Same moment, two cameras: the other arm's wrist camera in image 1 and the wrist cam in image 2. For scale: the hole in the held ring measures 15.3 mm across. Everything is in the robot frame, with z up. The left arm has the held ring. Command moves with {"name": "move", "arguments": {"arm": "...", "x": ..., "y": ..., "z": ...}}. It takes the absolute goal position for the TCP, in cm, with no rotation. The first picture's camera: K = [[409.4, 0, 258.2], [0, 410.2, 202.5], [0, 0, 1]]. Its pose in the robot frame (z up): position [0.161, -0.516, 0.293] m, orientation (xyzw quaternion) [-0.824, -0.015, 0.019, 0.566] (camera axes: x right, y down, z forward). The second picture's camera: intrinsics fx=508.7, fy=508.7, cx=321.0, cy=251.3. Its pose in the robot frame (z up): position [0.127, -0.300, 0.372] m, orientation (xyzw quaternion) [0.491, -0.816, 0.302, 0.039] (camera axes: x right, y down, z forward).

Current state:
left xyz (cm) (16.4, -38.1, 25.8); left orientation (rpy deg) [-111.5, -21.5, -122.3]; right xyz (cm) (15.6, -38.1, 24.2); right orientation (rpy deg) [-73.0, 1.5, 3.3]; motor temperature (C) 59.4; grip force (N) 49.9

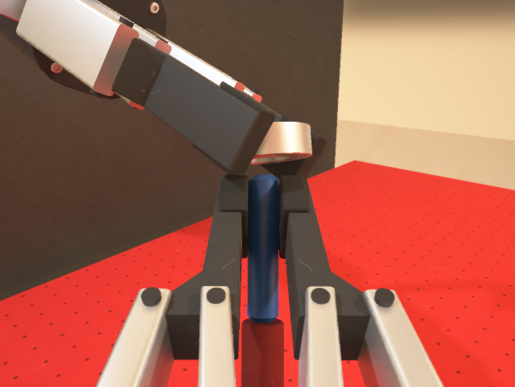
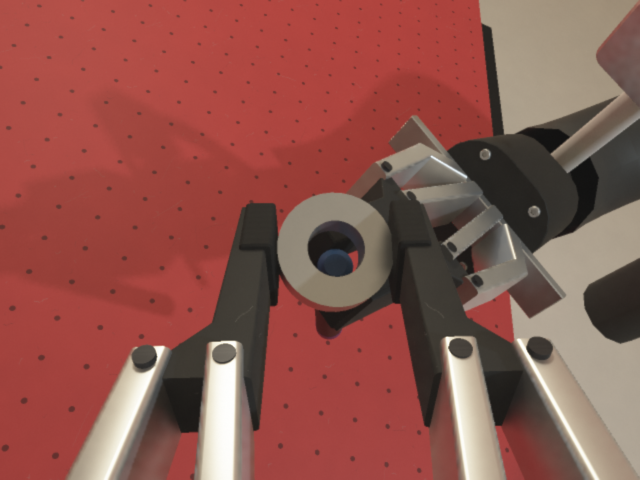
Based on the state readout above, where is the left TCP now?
(16.4, -38.1, 25.8)
